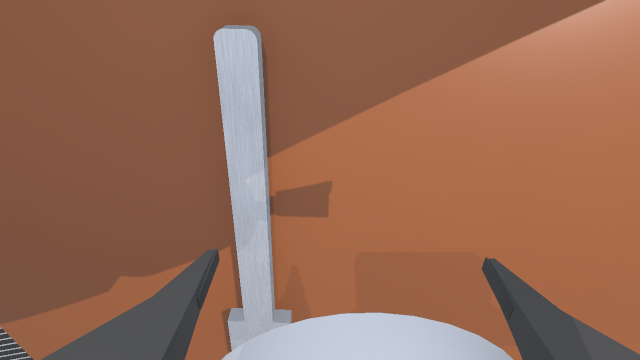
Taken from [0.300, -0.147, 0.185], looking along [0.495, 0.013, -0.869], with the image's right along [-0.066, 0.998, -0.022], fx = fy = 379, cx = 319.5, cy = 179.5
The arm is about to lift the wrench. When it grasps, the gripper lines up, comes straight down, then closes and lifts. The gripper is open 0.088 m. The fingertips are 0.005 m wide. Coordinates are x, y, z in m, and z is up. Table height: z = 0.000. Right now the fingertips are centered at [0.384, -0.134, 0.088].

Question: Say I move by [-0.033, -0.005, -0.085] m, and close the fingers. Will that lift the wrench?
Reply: No.
